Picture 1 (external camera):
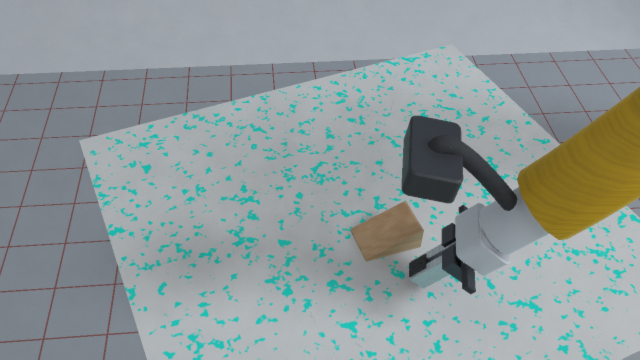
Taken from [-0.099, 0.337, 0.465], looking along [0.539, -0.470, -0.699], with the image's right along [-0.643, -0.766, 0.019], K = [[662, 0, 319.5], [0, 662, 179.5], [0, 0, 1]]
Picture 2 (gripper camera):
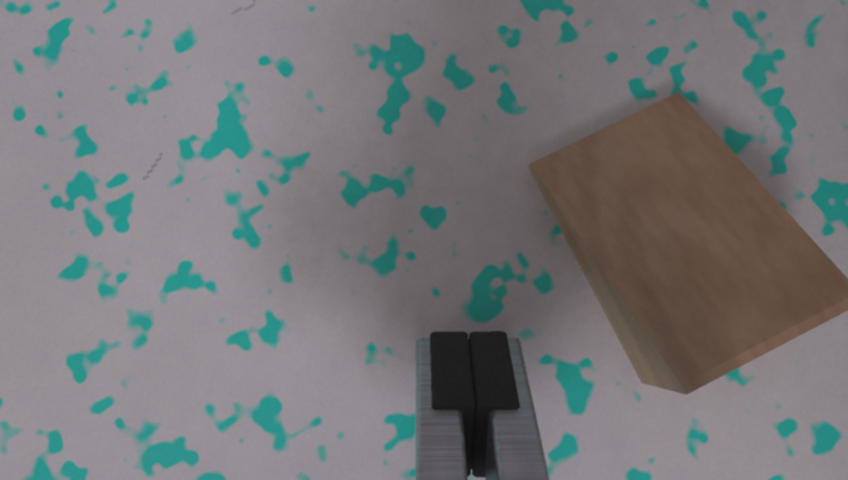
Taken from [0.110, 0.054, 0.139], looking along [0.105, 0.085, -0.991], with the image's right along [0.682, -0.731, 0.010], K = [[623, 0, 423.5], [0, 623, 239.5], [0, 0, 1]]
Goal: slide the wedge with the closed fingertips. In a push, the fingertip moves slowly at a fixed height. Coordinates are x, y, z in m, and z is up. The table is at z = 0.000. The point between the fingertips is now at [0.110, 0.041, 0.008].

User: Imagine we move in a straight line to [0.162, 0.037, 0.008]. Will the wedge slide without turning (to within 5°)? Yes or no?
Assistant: No

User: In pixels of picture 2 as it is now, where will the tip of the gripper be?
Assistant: [641, 200]
